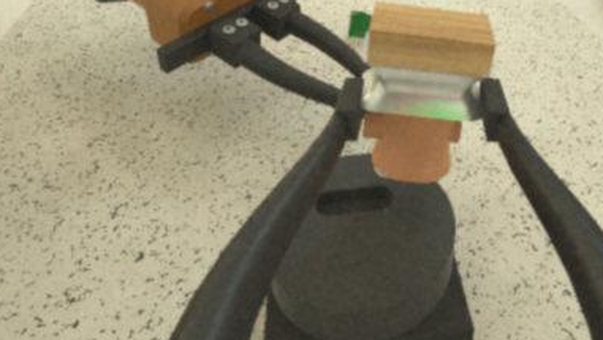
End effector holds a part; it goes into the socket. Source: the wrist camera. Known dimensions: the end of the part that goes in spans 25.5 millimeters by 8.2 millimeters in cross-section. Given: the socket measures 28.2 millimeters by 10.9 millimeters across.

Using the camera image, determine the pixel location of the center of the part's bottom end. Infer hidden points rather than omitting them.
(409, 172)
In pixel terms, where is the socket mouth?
(354, 199)
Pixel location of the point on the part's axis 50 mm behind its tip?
(428, 51)
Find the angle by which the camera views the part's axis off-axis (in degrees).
47.7 deg
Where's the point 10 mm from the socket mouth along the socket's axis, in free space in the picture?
(353, 180)
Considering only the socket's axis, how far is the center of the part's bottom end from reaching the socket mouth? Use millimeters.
10.1 mm
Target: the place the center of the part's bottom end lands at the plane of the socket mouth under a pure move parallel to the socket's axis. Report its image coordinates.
(408, 191)
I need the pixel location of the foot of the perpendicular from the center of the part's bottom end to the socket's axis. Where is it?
(353, 180)
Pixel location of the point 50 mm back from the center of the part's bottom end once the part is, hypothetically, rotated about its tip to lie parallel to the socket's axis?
(413, 56)
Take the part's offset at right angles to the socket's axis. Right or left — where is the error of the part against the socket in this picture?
Right
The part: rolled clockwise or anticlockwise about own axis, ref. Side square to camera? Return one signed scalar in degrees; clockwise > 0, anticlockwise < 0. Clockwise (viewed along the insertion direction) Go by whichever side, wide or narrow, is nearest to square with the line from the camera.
-4.7
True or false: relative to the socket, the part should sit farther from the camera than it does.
False
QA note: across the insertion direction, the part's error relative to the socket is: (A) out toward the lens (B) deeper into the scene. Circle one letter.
B
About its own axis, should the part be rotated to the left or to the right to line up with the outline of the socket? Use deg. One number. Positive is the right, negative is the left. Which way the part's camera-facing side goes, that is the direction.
10.9
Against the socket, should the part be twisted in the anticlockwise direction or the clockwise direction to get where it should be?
anticlockwise
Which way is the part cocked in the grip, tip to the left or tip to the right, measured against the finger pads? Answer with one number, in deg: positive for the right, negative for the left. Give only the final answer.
-7.2
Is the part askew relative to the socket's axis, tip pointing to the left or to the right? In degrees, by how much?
Left, 5.6 deg
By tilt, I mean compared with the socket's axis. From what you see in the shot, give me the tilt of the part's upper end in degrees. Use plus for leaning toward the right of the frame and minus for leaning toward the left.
5.6°
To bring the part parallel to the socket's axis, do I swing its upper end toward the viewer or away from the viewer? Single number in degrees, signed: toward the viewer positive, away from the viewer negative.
3.6
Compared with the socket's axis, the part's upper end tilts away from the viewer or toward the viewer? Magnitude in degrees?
Away, 3.6 deg
